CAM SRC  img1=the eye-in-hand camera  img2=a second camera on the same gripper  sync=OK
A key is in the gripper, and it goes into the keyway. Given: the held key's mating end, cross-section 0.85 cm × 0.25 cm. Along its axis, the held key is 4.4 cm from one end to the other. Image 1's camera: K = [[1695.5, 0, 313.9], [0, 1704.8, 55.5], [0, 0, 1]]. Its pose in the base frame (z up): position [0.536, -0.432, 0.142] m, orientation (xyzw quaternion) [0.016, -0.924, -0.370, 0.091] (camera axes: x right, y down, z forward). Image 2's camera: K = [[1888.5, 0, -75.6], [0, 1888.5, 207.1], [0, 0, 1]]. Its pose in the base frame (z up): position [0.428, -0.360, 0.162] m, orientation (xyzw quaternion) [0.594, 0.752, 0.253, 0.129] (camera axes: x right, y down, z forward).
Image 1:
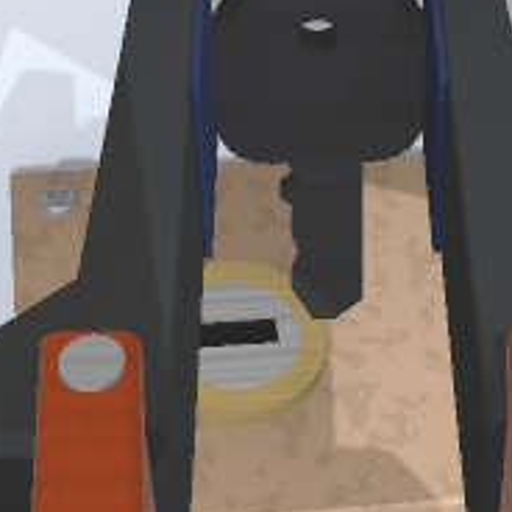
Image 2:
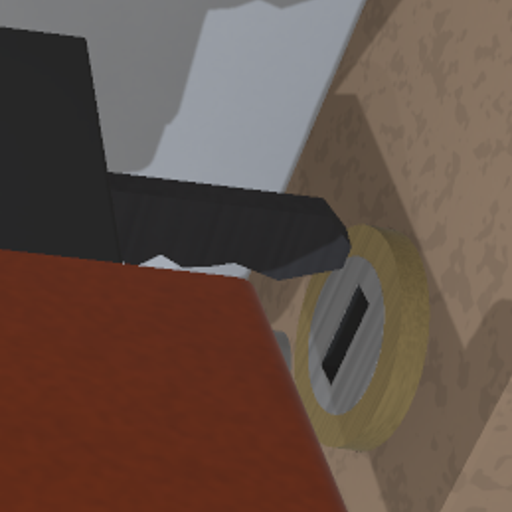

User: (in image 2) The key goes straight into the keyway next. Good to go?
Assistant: Not yet. Tilt the key's rear end 3° toward the top of the picture and 7° to the near side, pivoting on its tip. Twist it 9° counterclockwise, as seen from its rear end. Move the key 7.6 mm toward the bottom of the picture and 5.4 mm to the far side. Then slide it straight in.
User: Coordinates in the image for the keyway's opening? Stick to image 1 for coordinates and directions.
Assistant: [235, 333]
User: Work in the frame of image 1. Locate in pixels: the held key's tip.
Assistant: [323, 309]
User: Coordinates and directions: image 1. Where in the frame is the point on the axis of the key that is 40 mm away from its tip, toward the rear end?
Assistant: [317, 22]
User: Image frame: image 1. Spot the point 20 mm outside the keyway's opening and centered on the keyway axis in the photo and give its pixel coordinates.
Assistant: [248, 211]
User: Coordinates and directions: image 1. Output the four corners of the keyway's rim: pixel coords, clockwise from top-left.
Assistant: [191, 323], [275, 318], [279, 342], [194, 348]
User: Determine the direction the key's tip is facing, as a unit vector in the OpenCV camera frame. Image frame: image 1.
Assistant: [0.02, 0.77, 0.64]
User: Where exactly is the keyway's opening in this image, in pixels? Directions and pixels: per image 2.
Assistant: [344, 335]
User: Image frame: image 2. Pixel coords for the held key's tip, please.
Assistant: [344, 248]
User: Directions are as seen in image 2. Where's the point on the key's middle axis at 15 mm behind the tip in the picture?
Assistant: [177, 228]
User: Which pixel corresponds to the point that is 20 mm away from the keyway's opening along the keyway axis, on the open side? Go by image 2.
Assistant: [139, 301]
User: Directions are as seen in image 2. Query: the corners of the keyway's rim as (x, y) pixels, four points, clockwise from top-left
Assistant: [358, 283], [369, 304], [331, 386], [321, 364]
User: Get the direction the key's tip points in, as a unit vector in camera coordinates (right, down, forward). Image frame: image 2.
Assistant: [0.99, 0.12, 0.11]
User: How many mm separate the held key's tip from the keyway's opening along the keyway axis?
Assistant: 4.1 mm
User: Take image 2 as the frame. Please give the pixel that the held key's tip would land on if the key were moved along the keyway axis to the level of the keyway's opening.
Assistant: [386, 255]
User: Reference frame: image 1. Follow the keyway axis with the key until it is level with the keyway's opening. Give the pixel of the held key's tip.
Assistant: [320, 332]
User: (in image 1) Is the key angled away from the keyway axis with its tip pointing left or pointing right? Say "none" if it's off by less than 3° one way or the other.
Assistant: right
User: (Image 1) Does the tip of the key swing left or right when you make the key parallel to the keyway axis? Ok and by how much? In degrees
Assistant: left, 7°
